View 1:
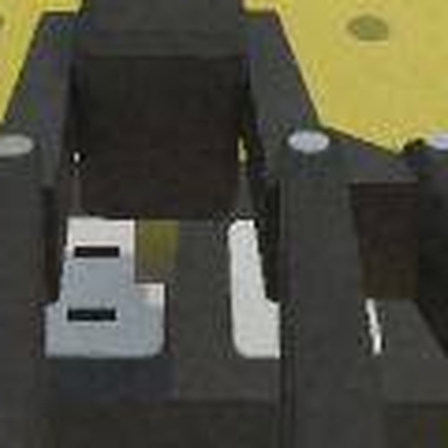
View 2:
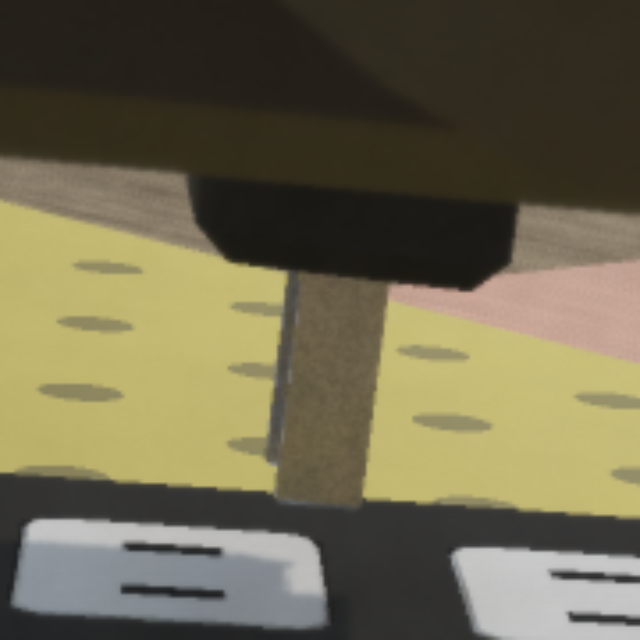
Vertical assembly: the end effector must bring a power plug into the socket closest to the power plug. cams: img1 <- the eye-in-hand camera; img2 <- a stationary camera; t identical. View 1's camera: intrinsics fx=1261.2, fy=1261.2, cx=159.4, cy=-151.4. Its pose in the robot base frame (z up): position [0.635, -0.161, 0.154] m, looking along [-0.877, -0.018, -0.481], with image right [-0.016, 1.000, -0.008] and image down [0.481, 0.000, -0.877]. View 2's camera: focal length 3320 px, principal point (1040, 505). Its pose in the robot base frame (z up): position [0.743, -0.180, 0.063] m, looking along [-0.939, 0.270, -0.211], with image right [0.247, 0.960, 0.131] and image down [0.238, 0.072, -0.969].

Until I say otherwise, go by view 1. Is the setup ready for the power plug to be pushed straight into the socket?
Not yet. Move the power plug 9.6 mm left and 0.6 mm to the far side. Then guide it straight in.
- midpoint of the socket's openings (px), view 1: (93, 282)
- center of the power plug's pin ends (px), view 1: (153, 249)
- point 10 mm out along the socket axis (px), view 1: (91, 236)
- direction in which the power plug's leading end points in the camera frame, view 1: [-0.03, 0.88, 0.47]
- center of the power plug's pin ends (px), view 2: (311, 486)
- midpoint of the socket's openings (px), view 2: (173, 569)
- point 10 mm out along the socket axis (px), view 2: (183, 441)
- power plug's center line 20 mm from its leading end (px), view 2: (343, 226)
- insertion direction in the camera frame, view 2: [-0.13, 0.97, 0.21]
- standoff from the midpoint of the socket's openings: 7.3 mm
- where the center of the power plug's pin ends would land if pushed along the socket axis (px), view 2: (303, 578)
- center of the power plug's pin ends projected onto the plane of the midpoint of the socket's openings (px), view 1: (154, 282)
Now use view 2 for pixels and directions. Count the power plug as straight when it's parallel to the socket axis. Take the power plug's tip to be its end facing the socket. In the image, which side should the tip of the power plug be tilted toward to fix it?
Right
